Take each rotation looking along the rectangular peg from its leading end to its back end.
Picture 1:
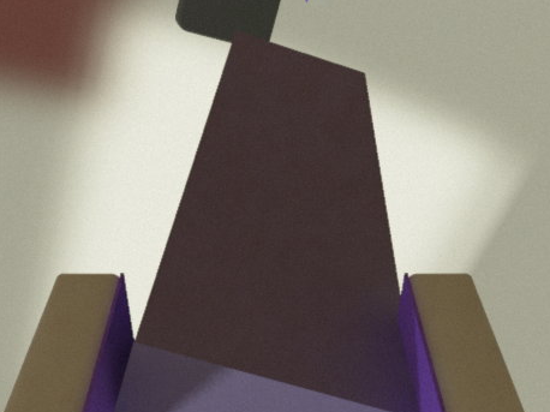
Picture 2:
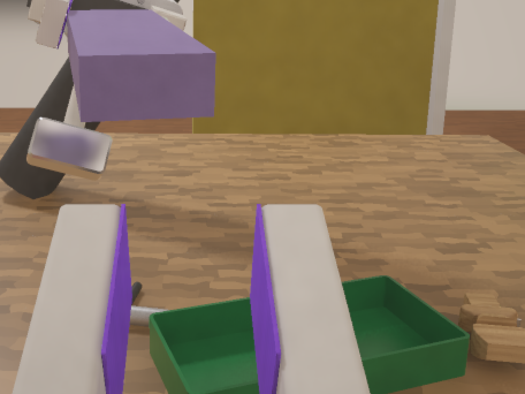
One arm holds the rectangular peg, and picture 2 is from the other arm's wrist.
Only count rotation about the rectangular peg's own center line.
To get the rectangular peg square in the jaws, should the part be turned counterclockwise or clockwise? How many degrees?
Clockwise, 17 deg

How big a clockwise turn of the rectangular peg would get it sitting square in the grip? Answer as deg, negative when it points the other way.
17
